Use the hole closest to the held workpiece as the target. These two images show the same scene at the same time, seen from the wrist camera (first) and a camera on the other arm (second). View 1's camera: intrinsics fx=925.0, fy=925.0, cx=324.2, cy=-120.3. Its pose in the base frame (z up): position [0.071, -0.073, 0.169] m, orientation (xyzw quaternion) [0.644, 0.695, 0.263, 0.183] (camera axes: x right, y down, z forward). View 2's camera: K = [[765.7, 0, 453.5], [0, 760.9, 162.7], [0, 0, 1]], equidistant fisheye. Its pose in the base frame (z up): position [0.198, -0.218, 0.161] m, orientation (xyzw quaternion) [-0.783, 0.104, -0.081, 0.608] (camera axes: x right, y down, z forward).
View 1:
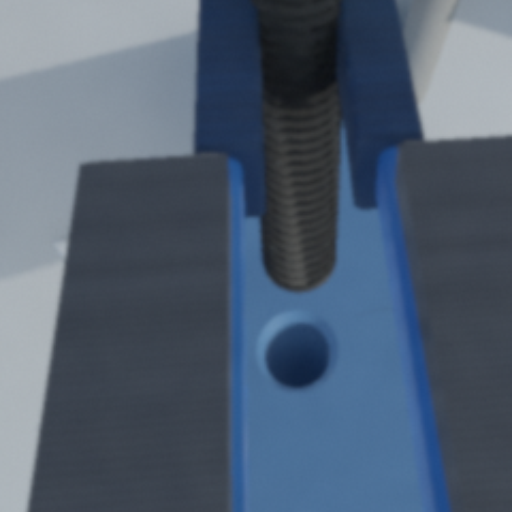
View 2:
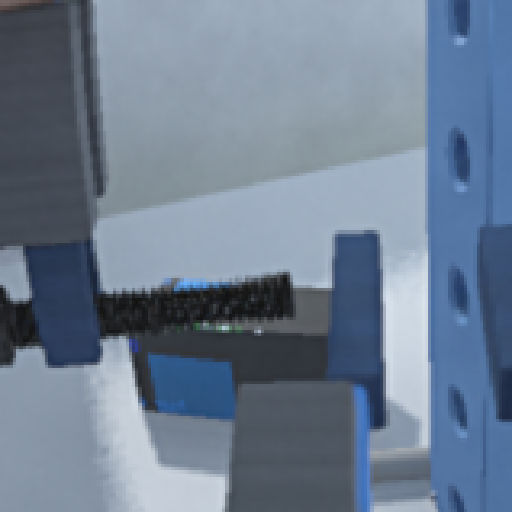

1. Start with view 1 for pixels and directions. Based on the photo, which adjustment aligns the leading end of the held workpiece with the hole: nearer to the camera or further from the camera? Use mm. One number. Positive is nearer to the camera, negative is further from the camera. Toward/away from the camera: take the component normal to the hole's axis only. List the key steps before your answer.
View 1: tip at [299, 258], hole at [297, 350]
View 2: tip at [291, 294], hole at [457, 294]
Let g be the gap along the axis, d the offset away from view 1's camera, and s the offset to the right in view 1
s ≈ 0.4 mm
In view 1 it looks 12.6 mm out along the axis: 0.44 g + 0.9 d = 12.6
In view 2 it looks 37.6 mm out along the axis: 0.95 g + 0.16 d + 0.28 s = 37.6
Solving: g = 40.4 mm, d = -5.8 mm
So: -5.8
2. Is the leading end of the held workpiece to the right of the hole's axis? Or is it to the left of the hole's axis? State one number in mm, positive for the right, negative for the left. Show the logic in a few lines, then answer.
Tip at [299, 258], hole at [297, 350]
Gap along the axis ≈ 40.5 mm
Pushed straight in, it lands at [299, 382]
Its miss has a component of 2.0 px to the right
Scale that way ≈ 5.43 px/mm
Offset = 2.0 / 5.43 = 0.4 mm
So: 0.4
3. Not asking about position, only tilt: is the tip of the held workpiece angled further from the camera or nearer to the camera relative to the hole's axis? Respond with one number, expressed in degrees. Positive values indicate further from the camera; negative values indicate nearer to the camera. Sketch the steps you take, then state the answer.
If it were straight, the held workpiece would be seen about 31° from end-on
It's seen about 31° from end-on
Its back end leans 31 - 31 = 0°
So: 0
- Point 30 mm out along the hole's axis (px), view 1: [297, 261]
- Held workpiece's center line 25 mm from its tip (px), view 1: [298, 158]
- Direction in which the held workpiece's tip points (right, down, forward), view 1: [-0.01, 0.80, 0.60]
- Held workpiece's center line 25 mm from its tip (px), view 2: [184, 307]
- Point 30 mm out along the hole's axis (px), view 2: [337, 311]
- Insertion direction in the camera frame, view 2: [0.94, -0.08, 0.34]
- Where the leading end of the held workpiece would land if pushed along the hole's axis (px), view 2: [457, 273]
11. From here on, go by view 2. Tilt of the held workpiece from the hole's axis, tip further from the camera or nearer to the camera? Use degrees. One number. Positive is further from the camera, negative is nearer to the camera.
0
